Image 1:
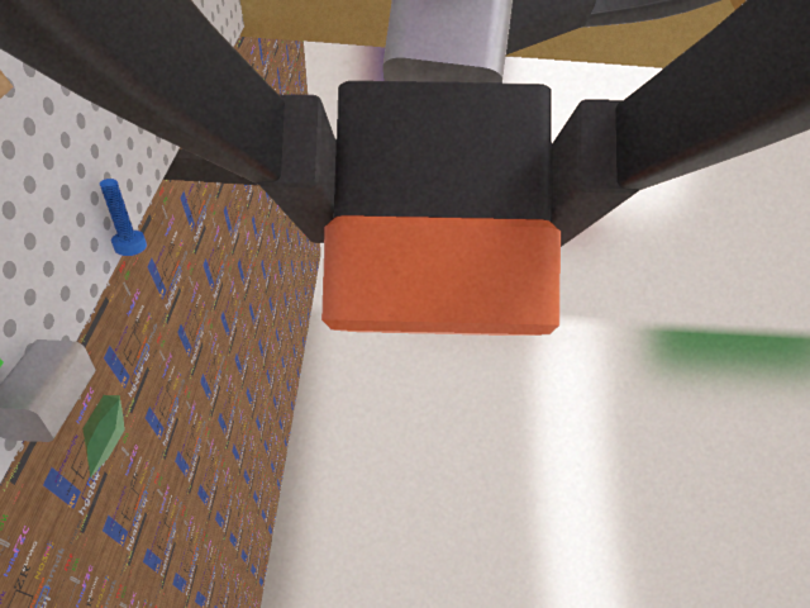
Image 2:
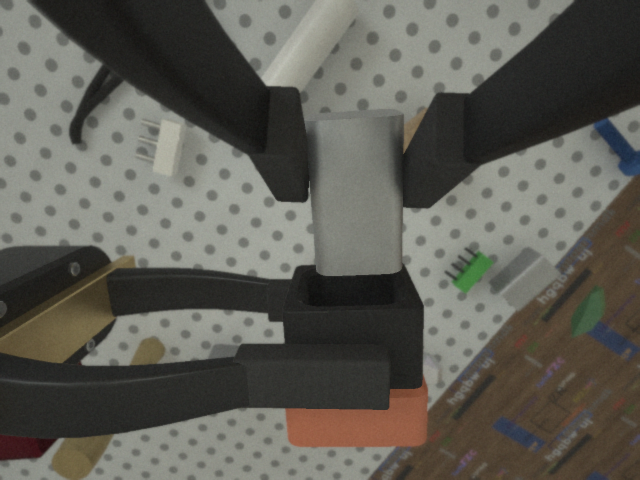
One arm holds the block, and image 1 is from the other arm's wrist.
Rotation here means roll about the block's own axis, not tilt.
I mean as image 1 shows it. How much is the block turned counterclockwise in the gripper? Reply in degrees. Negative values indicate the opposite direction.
-0.6
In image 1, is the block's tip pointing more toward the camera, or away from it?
Toward
